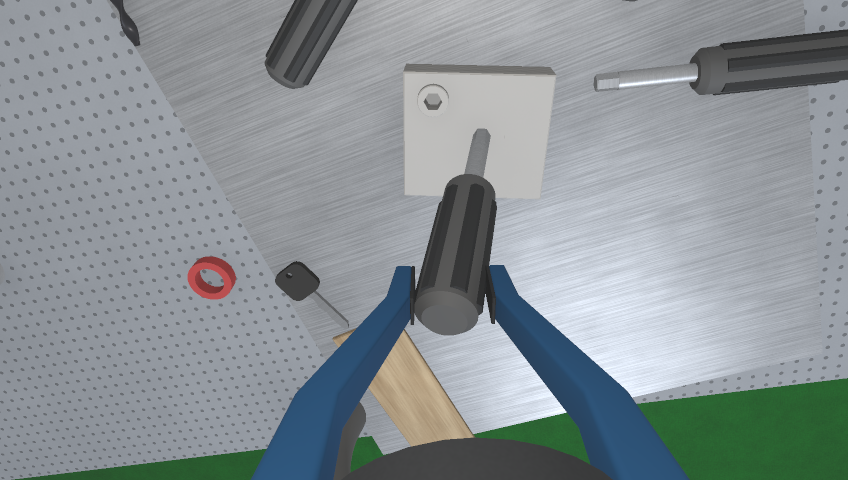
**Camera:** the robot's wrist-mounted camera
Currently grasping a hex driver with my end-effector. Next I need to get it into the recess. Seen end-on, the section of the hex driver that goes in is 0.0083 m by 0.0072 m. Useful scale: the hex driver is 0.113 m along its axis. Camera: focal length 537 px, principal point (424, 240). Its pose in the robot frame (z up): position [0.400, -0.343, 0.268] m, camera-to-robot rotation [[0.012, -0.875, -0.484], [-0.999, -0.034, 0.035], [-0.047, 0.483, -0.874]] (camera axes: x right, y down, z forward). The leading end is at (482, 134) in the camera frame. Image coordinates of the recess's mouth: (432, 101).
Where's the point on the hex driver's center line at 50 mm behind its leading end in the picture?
(468, 199)
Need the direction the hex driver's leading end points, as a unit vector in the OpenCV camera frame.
[0.18, -0.66, 0.73]
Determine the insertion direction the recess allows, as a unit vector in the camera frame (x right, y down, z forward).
[0.05, -0.48, 0.87]
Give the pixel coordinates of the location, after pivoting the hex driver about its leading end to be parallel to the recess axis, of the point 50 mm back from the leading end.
(488, 175)
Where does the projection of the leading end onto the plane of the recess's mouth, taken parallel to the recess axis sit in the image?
(481, 134)
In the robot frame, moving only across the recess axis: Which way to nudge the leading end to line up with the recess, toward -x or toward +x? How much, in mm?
+x, 14.6 mm
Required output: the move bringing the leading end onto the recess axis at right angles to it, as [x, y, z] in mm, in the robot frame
[14.6, 23.4, 0.0]
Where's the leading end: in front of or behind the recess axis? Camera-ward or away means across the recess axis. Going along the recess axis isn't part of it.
behind
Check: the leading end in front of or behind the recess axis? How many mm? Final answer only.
behind, 16.2 mm
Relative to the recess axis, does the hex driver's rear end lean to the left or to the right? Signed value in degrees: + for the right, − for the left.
-9
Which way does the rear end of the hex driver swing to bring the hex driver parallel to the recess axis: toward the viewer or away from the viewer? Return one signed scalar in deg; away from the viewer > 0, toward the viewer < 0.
-13
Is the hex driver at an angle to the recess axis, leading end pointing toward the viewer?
yes
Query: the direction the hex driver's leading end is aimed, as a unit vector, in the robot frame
[0.23, -0.14, -0.96]
